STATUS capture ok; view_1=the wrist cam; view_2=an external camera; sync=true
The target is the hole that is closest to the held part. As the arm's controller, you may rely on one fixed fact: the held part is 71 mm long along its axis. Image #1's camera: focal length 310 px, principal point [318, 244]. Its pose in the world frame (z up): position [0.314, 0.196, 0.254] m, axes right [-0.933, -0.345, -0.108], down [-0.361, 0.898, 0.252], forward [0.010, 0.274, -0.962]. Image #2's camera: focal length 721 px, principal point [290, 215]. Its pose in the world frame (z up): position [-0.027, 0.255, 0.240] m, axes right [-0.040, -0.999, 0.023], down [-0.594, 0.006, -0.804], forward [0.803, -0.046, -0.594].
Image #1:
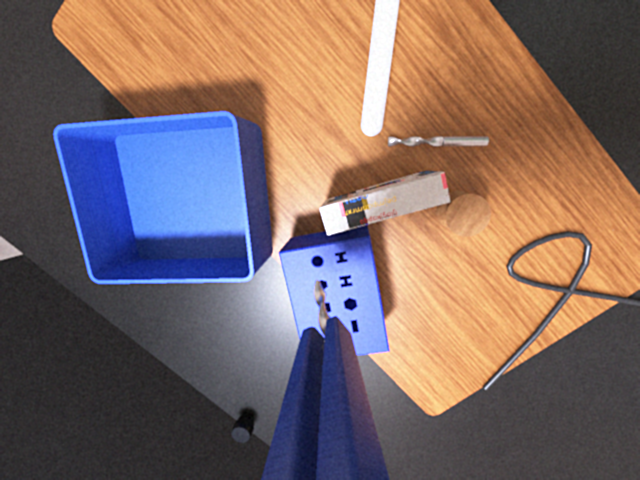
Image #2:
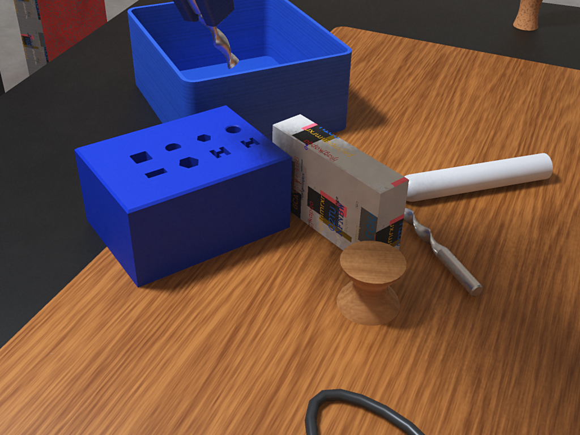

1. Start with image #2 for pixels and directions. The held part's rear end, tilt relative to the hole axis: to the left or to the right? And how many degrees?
21° left
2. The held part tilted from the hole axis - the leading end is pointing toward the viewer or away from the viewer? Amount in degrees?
23° away
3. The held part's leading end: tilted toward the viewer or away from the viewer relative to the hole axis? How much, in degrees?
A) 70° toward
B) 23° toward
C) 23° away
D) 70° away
C
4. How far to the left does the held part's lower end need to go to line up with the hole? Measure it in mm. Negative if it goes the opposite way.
0.9
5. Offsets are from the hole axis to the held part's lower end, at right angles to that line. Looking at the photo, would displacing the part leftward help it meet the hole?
Yes
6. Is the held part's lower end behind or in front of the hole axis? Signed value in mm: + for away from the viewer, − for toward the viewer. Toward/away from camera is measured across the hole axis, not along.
-4.7
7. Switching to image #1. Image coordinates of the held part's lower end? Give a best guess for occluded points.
[317, 283]
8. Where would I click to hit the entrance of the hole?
[317, 261]
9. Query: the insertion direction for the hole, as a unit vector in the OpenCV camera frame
[0.11, -0.25, 0.96]
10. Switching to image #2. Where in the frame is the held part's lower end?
[233, 64]
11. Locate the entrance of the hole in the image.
[233, 129]
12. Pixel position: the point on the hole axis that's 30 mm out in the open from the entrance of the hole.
[232, 77]
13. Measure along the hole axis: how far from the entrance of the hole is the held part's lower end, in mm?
39.7 mm
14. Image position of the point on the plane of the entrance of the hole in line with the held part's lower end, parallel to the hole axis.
[235, 133]
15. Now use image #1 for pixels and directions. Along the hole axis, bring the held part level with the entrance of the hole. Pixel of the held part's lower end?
[324, 262]
